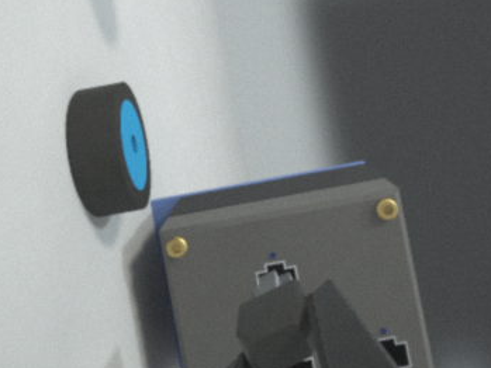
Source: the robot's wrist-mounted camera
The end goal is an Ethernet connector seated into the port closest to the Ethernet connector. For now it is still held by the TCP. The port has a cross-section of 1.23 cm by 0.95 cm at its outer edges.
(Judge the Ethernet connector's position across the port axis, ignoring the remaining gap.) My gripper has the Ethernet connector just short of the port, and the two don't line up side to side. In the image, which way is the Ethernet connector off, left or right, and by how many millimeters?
Left, 1.0 mm

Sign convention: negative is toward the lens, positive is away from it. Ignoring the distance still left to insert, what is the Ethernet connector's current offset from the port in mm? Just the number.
-6.4

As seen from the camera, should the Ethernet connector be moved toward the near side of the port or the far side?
far

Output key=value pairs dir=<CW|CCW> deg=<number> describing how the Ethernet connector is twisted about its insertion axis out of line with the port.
dir=CCW deg=16

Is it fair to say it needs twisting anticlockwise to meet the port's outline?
No

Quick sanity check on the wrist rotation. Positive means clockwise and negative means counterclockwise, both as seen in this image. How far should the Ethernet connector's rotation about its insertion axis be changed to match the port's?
16°
